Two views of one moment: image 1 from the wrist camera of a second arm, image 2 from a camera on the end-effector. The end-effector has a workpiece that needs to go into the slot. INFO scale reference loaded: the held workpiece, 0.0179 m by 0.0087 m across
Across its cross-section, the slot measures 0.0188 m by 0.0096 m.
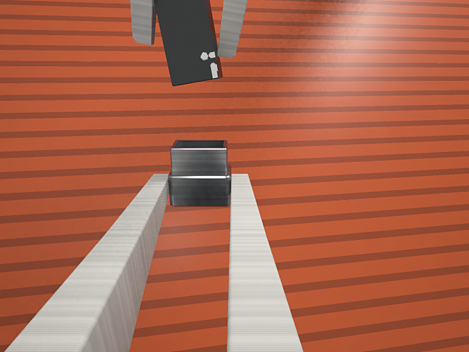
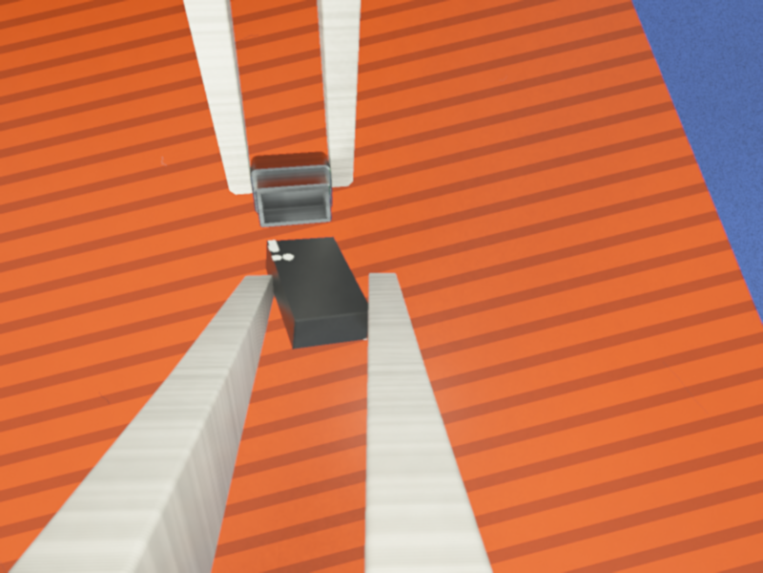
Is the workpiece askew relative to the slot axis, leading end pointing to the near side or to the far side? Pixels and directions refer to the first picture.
Near side
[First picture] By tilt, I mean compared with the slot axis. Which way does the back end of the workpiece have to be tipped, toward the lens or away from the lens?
Toward the lens
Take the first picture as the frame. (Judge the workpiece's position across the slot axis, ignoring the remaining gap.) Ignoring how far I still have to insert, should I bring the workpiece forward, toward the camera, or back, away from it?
I should bring it forward.
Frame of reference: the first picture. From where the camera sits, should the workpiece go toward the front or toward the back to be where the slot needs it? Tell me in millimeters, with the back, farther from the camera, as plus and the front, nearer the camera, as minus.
-2.1 mm
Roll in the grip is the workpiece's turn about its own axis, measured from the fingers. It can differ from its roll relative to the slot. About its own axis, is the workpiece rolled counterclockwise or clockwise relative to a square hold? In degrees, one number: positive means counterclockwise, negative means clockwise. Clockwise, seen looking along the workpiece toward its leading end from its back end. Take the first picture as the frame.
-9
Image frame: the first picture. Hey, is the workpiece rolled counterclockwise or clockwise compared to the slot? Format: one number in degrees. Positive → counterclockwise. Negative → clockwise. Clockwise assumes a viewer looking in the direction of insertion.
-7
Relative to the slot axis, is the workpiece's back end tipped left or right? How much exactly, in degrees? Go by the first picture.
9 degrees left
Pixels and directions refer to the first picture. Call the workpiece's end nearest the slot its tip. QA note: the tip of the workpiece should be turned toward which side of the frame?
Left
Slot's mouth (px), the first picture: (199, 143)
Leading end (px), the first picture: (198, 82)
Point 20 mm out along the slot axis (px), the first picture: (197, 92)
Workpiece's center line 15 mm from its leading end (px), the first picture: (190, 40)
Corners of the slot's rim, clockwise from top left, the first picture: (177, 140), (223, 140), (223, 147), (174, 147)
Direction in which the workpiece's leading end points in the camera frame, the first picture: [0.17, 0.95, 0.27]
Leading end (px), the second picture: (299, 251)
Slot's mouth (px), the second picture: (294, 206)
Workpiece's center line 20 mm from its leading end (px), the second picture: (318, 297)
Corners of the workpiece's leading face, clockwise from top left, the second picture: (266, 240), (333, 235), (330, 262), (265, 267)
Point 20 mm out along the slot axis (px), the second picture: (298, 238)
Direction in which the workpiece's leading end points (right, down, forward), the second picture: [-0.34, -0.59, 0.73]
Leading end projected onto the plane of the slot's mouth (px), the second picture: (294, 212)
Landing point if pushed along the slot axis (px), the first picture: (200, 142)
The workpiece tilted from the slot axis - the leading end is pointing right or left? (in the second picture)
Left
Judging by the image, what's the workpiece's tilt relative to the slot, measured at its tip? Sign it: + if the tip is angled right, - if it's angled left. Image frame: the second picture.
-10°
